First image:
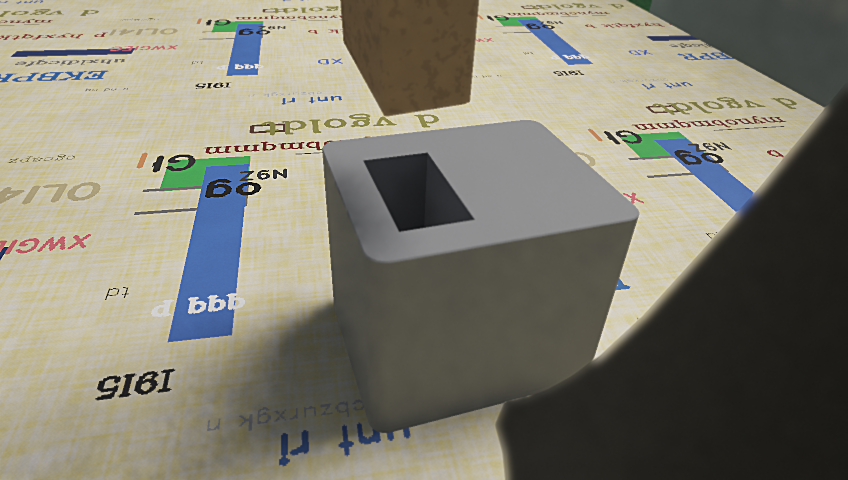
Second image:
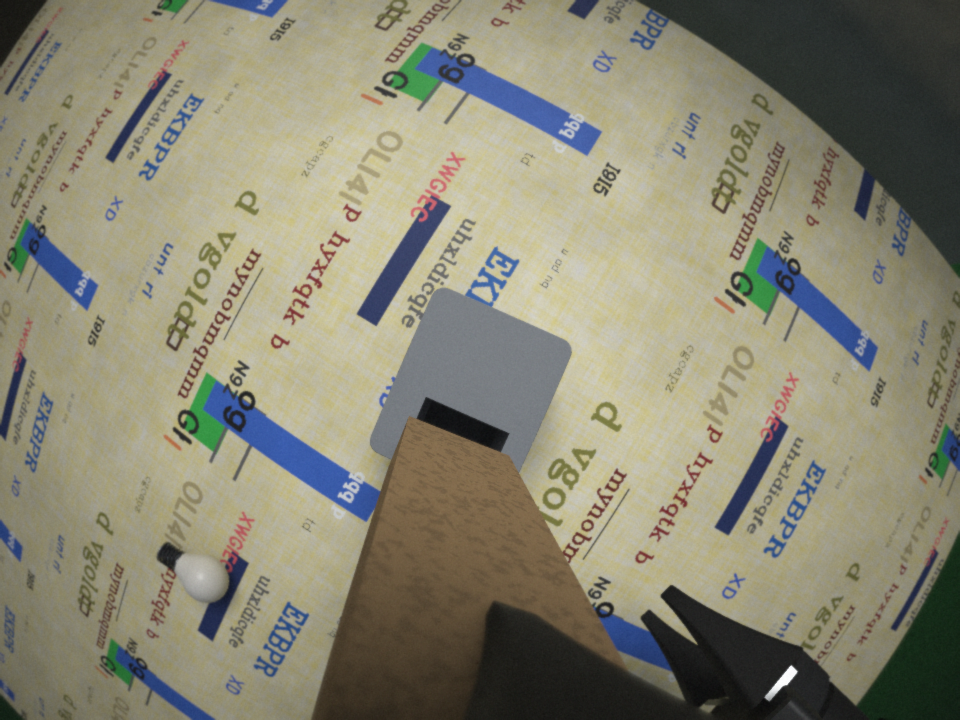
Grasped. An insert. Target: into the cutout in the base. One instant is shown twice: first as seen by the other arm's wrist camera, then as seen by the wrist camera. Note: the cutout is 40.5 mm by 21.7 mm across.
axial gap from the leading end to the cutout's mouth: 35 mm
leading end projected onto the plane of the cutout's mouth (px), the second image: [453, 445]
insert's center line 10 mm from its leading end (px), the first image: [401, 35]
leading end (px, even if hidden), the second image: [448, 461]
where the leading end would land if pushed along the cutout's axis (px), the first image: [400, 189]
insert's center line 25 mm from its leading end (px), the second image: [450, 482]
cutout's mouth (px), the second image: [457, 437]
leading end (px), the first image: [401, 73]
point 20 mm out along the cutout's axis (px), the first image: [416, 125]
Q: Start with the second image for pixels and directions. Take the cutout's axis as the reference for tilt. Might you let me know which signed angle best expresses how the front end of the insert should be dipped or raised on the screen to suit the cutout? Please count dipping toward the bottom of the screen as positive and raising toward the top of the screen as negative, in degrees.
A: +5°
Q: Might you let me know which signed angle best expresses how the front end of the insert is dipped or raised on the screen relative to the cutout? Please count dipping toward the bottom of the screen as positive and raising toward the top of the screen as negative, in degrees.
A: -5°
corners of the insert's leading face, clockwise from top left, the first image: [348, 46], [414, 38], [464, 104], [387, 116]
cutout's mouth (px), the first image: [414, 187]
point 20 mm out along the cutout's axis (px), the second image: [456, 444]
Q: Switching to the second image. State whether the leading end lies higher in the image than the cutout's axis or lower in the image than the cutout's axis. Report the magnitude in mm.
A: 4 mm lower
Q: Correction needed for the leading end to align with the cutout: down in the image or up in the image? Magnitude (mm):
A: 4 mm up
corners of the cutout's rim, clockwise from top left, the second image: [425, 396], [509, 433], [489, 476], [406, 440]
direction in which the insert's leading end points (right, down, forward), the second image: [-0.08, -0.09, 0.99]
